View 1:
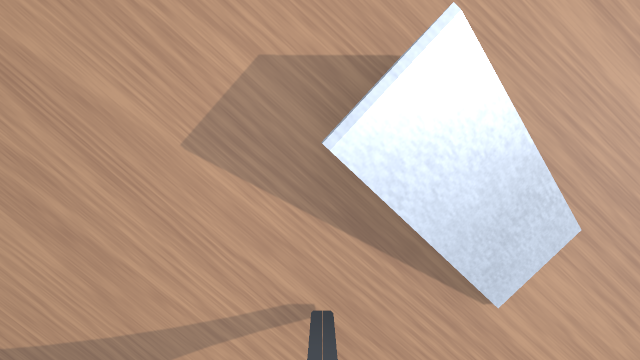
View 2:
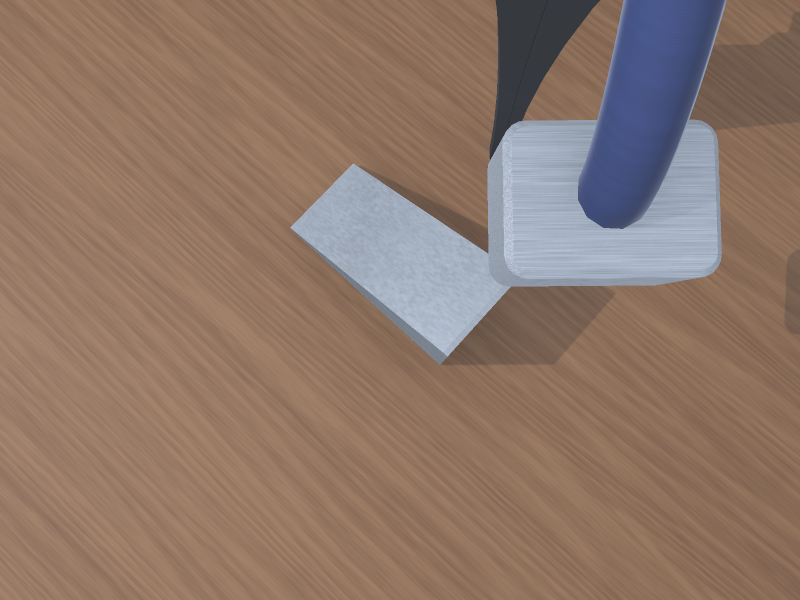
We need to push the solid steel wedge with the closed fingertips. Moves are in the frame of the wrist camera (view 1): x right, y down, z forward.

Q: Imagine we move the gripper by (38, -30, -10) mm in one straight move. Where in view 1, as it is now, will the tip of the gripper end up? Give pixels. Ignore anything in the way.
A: (453, 224)

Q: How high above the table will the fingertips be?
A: 10 mm

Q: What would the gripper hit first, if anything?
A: The solid steel wedge
